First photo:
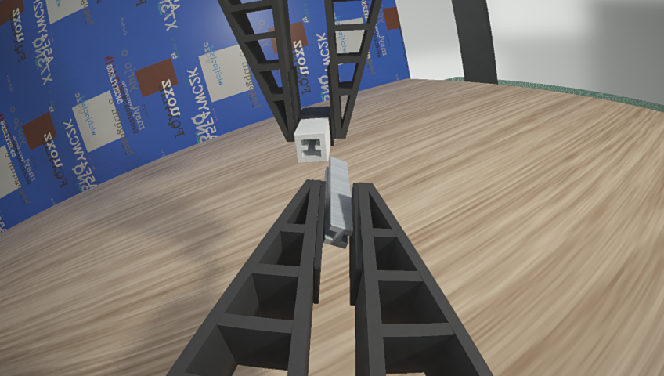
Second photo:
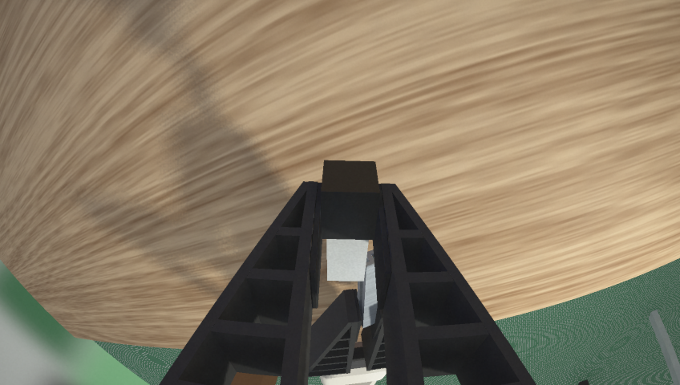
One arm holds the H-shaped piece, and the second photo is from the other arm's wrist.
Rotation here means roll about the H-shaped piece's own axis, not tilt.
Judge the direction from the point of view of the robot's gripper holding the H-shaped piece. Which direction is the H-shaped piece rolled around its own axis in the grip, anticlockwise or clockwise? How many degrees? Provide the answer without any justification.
17° clockwise
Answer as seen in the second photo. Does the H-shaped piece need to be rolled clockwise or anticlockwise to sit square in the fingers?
clockwise
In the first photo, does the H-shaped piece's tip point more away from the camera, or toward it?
away
